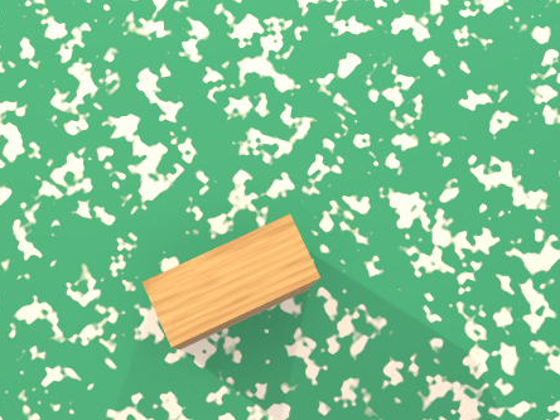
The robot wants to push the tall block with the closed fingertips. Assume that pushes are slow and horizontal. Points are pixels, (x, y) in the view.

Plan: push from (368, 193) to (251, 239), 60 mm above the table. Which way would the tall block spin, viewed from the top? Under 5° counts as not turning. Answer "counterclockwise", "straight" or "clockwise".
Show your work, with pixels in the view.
In the view, it goes mostly left.
The center of mass is at (231, 286). Projected to the push's height, it's at (231, 280).
The push's line passes above the center of mass.
Pushing left, above the center of mass, turns it counterclockwise.
Answer: counterclockwise
